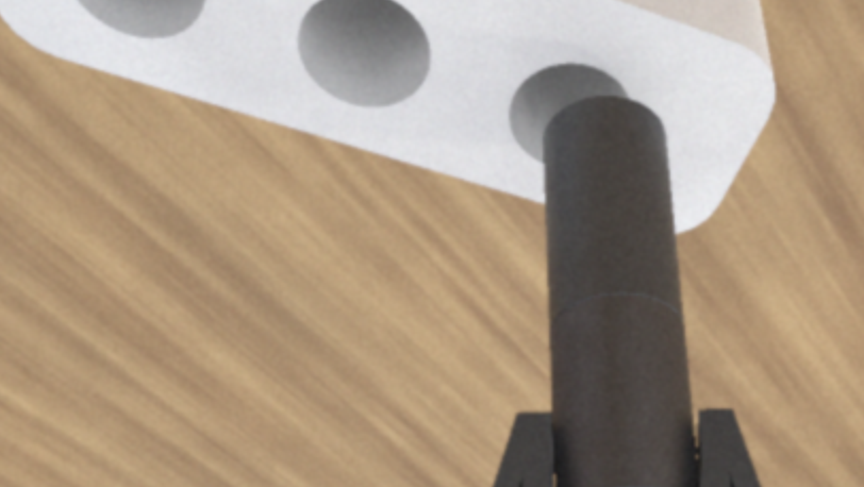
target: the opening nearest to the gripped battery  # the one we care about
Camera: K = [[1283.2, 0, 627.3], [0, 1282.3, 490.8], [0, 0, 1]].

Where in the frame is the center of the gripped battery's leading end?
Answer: (604, 139)

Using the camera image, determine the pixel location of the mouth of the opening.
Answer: (571, 118)

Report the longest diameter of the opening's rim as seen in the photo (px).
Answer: 125 px

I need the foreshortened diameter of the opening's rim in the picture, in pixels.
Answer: 106 px

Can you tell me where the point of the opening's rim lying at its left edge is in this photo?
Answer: (508, 119)

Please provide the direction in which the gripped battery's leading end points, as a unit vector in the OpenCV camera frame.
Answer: [-0.06, -0.88, 0.47]

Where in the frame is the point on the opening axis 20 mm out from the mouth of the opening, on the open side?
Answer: (572, 227)

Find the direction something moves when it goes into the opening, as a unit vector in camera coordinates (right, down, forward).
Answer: [-0.03, -0.78, 0.63]

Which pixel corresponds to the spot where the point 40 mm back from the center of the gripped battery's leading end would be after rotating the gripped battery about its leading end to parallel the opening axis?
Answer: (613, 392)

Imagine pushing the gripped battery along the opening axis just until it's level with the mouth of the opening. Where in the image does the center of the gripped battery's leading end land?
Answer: (603, 108)

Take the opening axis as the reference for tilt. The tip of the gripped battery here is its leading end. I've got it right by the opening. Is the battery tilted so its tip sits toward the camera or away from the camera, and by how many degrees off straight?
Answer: Tip toward the camera, 11°

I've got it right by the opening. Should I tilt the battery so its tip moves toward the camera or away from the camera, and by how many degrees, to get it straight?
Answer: Tip away from the camera, 11°

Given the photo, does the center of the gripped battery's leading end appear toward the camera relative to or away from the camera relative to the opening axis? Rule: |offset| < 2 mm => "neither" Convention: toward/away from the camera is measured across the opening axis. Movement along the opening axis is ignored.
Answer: neither

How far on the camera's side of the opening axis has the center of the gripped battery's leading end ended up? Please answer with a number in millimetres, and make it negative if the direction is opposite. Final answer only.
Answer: 1.3

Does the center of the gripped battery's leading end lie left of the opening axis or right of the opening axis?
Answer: right
